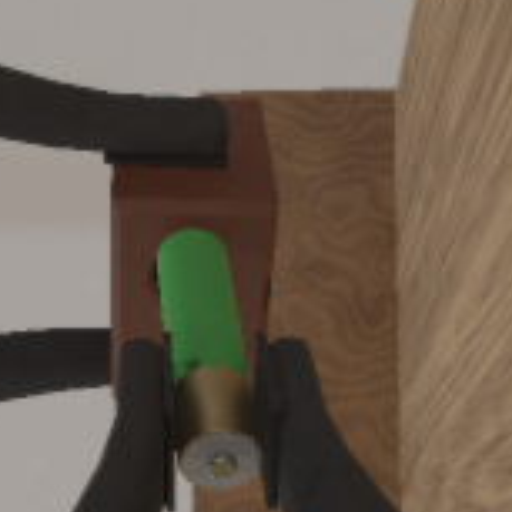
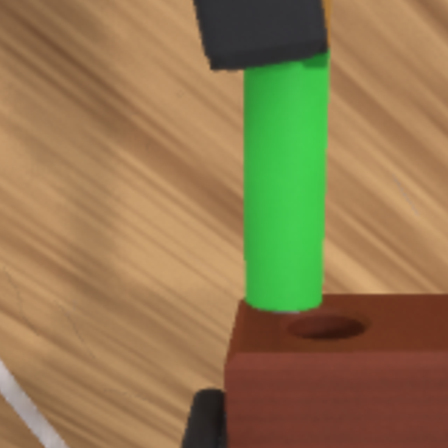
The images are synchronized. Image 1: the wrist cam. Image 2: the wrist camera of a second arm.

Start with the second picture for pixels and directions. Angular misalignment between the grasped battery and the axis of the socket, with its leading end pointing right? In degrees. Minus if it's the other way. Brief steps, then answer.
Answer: Leading end at [283, 301]
20 mm back along its center line: [285, 149]
If it were straight, that would be at [278, 150]
The difference has a component of 6.5 px right
At about 7.96 px/mm, that's 6.5 / 7.96 = 0.8 mm
Its tail end leans asin(0.8 / 20) = 2° that way, so its leading end points left
Answer: -2
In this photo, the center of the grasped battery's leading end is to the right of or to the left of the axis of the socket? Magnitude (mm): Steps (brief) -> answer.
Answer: Leading end at [283, 301], socket at [325, 322]
Gap along the axis ≈ 2.9 mm
Pushed straight in, it lands at [284, 322]
Its miss has a component of 41.7 px left
Scale that way ≈ 7.29 px/mm
Offset = 41.7 / 7.29 = 5.7 mm
Answer: Left, 5.7 mm
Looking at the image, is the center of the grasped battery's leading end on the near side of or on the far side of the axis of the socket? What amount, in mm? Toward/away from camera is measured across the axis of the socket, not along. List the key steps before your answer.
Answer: The second picture: leading end at [283, 301], socket at [325, 322]
The first picture: leading end at [191, 257], socket at [187, 278]
Let g be the gap along the axis, d the offset away from the second picture's camera, and s the offset to the right in the second picture
s ≈ -5.7 mm
In the second picture it looks 2.8 mm out along the axis: 0.93 g + 0.36 d + 0.01 s = 2.8
In the first picture it looks 0.7 mm across the axis (right is positive): 1.0 d - 0.05 s = 0.7
Solving: g = 2.9 mm, d = 0.4 mm
Answer: Far side, 0.4 mm
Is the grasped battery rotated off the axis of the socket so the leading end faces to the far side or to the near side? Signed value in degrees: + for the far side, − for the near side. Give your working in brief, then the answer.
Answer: Leading end at [283, 301]
20 mm back along its center line: [285, 149]
If it were straight, that would be at [278, 150]
The difference has a component of 1.7 px to the far side
At about 1.5 px/mm, that's 1.7 / 1.5 = 1.1 mm
Its tail end leans asin(1.1 / 20) = 3° that way, so its leading end points to the near side
Answer: -3
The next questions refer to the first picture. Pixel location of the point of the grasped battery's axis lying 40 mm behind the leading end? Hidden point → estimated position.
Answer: [217, 439]
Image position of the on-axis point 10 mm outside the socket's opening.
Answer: [188, 315]
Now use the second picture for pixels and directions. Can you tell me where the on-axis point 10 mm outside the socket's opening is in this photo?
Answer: [325, 251]
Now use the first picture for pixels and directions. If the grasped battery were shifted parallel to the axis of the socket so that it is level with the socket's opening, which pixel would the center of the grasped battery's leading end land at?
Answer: [190, 247]
